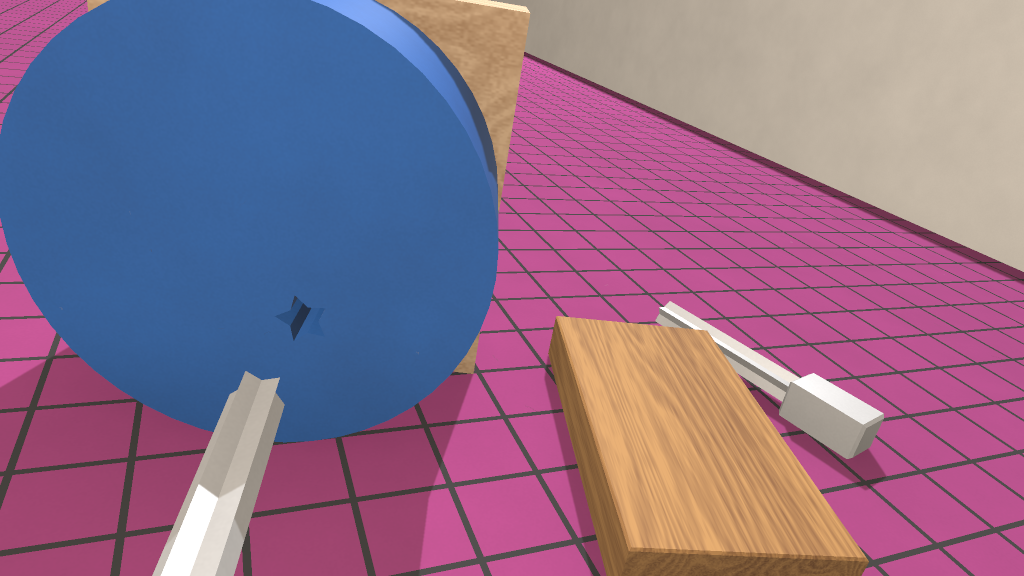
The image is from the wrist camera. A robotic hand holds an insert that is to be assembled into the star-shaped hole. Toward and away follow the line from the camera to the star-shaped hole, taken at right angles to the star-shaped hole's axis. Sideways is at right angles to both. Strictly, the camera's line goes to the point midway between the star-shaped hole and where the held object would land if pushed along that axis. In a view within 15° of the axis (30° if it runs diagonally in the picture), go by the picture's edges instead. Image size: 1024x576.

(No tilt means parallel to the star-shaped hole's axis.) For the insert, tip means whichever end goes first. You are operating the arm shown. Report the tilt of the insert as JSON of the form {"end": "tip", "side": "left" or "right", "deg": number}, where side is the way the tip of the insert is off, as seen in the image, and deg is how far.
{"end": "tip", "side": "left", "deg": 5}
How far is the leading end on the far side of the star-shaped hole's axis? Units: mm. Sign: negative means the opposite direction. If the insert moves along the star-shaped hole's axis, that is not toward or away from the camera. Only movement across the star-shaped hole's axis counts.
-4
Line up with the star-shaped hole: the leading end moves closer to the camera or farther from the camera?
farther
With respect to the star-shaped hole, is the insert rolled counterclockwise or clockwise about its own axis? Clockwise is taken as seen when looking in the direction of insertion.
counterclockwise
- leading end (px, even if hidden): (259, 391)
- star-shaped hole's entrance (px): (302, 319)
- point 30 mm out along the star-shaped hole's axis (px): (265, 388)
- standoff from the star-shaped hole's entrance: 37 mm
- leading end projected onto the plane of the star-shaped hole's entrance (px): (306, 306)
